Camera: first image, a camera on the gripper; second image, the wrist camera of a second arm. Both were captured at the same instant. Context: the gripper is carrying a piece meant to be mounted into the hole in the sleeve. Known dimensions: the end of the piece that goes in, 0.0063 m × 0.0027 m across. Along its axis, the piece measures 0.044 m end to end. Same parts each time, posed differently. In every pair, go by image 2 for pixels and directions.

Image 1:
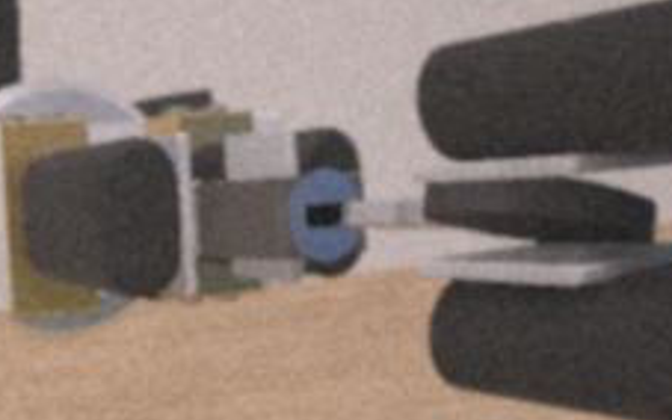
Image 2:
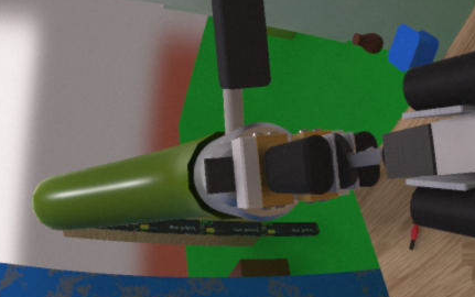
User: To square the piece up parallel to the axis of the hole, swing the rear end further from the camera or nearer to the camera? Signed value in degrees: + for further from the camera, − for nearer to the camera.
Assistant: 0
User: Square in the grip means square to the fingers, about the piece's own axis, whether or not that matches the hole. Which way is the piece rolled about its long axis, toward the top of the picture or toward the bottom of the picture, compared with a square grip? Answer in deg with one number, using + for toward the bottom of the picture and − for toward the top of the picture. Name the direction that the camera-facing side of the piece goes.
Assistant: +13
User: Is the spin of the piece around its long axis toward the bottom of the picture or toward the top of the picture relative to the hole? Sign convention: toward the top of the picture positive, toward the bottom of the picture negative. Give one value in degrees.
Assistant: -13
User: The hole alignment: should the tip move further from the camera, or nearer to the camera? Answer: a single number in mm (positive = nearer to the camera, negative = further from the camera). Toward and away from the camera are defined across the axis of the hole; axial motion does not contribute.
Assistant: 0
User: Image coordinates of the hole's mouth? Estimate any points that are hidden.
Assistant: (396, 155)
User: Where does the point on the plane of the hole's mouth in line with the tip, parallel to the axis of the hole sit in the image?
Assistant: (395, 151)

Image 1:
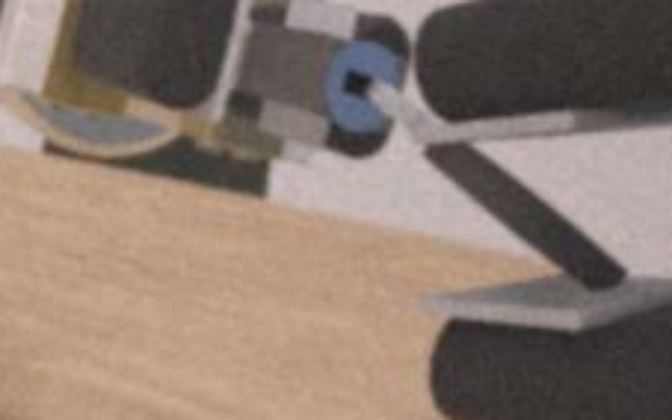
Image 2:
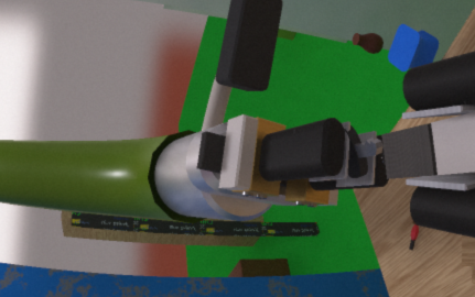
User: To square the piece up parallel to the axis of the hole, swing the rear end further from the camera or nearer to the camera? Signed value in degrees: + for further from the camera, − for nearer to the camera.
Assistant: -15
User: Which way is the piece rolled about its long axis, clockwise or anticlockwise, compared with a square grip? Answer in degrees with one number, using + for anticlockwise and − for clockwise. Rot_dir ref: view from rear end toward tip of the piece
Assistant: -30
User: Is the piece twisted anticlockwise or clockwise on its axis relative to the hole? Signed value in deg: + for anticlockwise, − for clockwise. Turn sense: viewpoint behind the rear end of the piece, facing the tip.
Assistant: -13
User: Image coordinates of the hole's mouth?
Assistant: (396, 155)
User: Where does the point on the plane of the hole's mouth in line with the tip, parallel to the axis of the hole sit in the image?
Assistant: (394, 141)

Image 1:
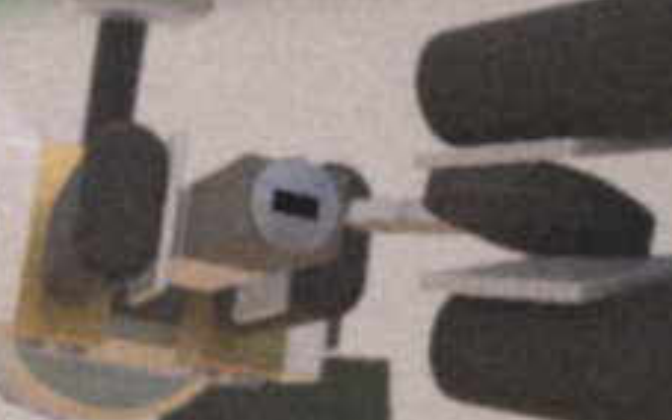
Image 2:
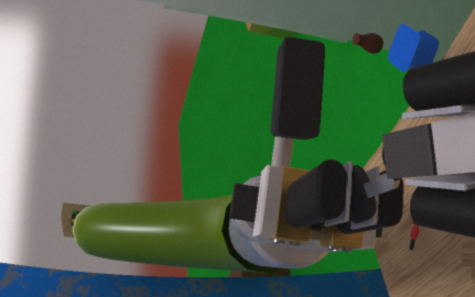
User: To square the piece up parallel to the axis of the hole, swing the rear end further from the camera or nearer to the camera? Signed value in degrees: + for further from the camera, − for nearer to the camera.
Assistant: -7
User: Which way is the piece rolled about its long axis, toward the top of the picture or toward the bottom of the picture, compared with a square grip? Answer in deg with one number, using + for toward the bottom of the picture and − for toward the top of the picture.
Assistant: +24
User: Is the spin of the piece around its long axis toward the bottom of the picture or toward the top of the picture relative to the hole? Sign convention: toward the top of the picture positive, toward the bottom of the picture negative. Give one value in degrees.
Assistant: -8
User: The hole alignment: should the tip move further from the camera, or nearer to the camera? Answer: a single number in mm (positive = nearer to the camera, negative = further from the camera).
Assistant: 0
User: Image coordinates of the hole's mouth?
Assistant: (396, 155)
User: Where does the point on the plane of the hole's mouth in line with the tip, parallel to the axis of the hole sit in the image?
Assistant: (399, 177)

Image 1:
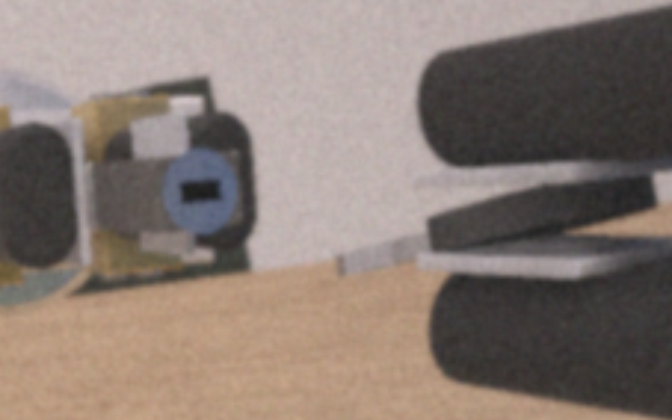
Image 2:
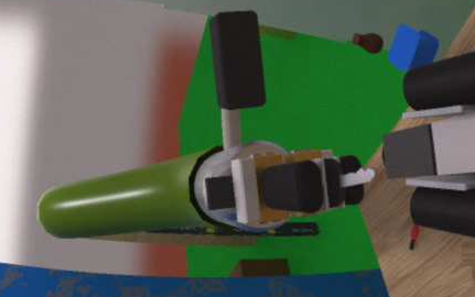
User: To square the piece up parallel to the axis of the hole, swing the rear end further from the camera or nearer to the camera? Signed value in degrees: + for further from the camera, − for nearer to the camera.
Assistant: +11
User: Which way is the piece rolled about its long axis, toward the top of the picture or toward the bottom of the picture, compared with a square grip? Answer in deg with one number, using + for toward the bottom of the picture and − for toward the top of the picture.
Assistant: +1
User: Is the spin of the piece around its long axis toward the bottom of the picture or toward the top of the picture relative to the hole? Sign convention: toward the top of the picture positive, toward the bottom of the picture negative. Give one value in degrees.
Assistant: -1
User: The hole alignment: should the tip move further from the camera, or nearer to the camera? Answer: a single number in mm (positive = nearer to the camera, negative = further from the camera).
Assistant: +10
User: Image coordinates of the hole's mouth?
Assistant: (396, 155)
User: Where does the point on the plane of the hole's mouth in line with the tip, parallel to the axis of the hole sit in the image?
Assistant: (419, 167)

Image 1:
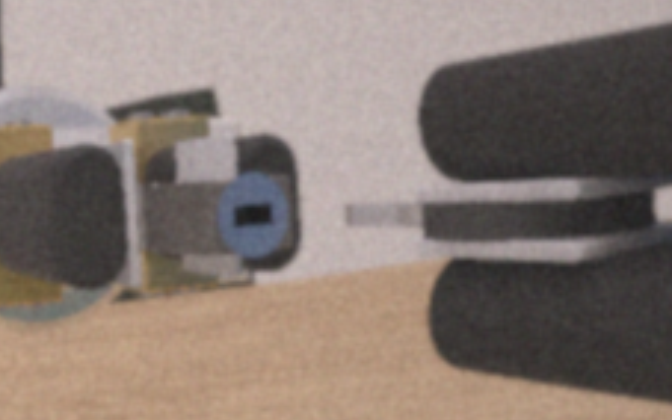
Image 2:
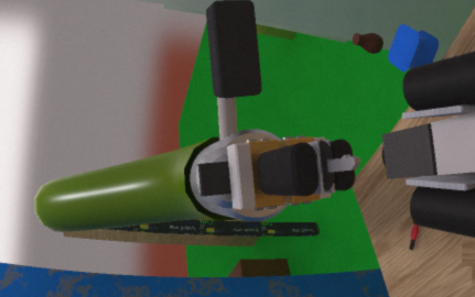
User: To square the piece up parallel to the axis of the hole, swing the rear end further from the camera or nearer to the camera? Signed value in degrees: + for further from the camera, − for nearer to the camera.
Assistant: 0
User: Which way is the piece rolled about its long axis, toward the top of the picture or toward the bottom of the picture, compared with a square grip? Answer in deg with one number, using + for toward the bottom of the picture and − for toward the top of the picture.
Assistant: 0
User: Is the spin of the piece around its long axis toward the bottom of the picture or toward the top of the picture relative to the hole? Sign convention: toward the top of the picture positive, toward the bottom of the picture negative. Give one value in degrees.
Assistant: 0
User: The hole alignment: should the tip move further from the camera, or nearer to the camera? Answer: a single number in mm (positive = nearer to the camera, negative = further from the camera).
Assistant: 0
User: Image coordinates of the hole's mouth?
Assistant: (396, 155)
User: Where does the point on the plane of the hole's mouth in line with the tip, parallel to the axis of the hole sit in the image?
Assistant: (396, 155)

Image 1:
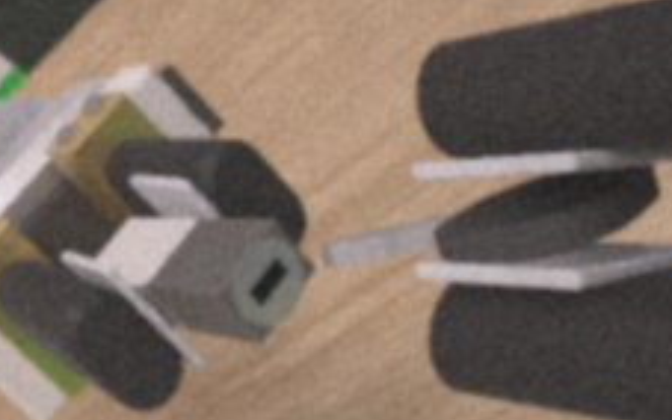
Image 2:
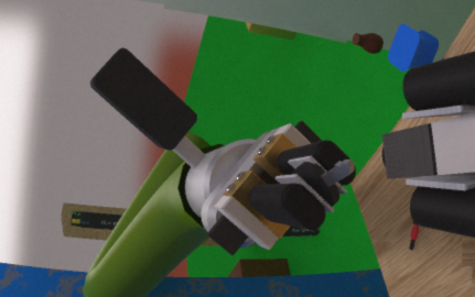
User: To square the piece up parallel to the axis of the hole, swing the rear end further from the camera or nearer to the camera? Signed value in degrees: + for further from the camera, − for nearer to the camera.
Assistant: -2
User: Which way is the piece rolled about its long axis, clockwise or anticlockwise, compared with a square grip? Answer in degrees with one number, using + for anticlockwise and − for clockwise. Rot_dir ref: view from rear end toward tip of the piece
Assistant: +14
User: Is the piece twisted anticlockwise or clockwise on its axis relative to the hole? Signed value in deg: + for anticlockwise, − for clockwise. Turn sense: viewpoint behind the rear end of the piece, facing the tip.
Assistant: -29
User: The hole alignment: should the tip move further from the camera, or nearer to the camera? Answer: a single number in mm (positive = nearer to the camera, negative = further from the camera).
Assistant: -6
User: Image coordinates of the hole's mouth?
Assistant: (396, 155)
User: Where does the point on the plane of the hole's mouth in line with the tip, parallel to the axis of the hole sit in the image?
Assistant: (382, 158)
